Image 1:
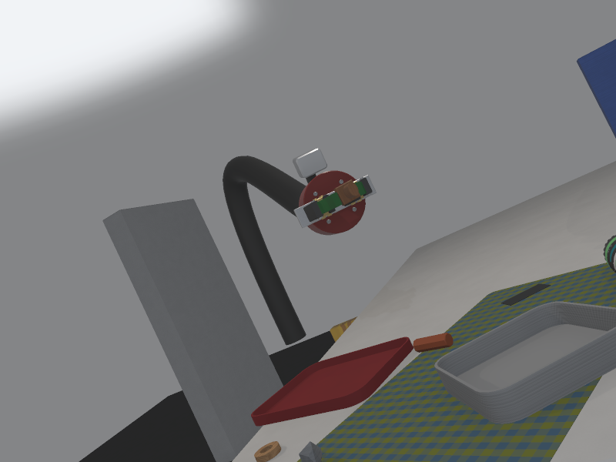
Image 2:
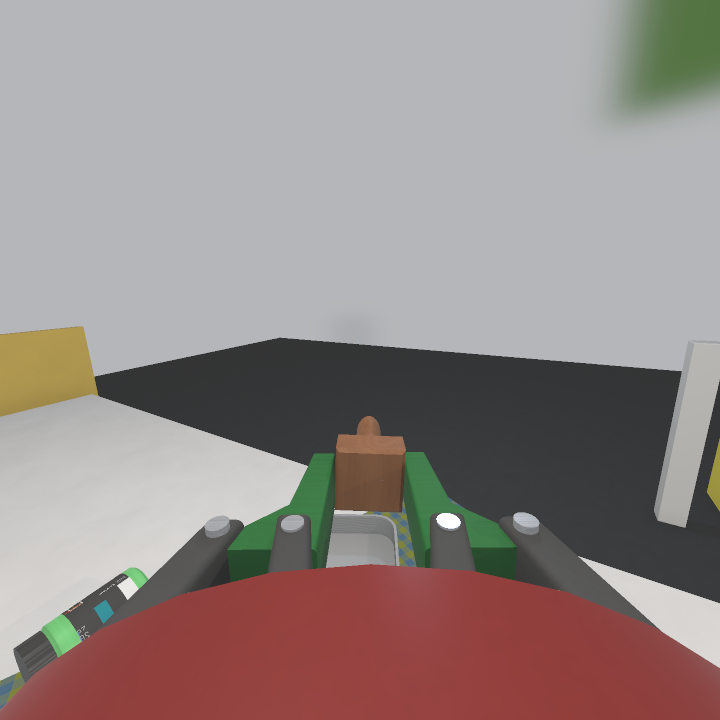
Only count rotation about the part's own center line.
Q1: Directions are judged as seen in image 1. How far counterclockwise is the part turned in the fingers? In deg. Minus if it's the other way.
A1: 3.2
